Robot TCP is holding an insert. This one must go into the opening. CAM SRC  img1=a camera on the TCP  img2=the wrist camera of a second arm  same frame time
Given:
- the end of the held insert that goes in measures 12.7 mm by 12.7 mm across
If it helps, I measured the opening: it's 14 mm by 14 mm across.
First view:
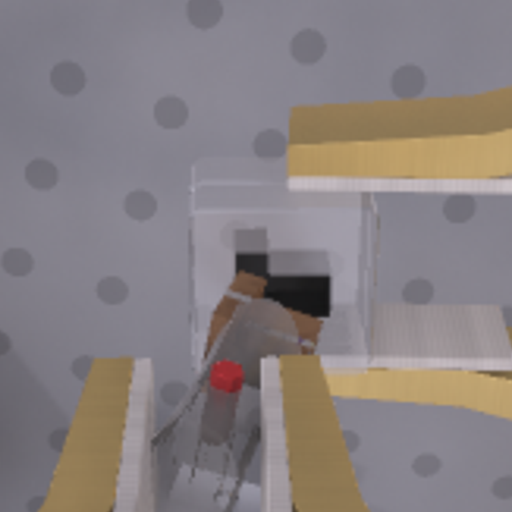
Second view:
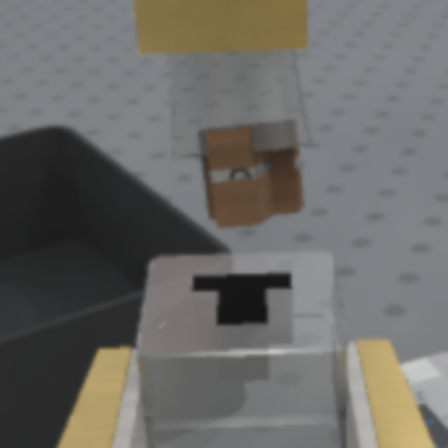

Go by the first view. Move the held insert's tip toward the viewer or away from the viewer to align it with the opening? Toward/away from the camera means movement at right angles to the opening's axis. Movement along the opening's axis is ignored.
away
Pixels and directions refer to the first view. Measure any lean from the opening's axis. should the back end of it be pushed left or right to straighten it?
right
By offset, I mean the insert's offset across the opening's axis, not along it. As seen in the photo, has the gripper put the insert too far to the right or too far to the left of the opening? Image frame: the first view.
It has put it too far to the left.
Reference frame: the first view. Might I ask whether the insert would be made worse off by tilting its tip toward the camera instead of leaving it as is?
Yes
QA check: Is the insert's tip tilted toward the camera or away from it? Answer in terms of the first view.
The tip is tilted 3° toward the camera.
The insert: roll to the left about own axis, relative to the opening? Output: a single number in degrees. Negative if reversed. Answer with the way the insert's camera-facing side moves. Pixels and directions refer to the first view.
-12
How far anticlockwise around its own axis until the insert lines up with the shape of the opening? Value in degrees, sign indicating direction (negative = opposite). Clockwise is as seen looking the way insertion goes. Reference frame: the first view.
+12
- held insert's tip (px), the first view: (275, 321)
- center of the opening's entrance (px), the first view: (283, 296)
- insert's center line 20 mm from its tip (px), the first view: (231, 403)
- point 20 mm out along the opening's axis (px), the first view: (290, 363)
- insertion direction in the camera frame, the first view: [-0.01, -0.50, 0.87]
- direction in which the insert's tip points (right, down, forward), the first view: [0.30, -0.54, 0.78]
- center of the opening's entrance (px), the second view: (242, 298)
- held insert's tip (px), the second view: (249, 219)
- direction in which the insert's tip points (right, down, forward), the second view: [0.11, 0.96, 0.28]
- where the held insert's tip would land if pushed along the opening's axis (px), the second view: (252, 292)
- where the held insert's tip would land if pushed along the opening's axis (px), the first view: (272, 287)
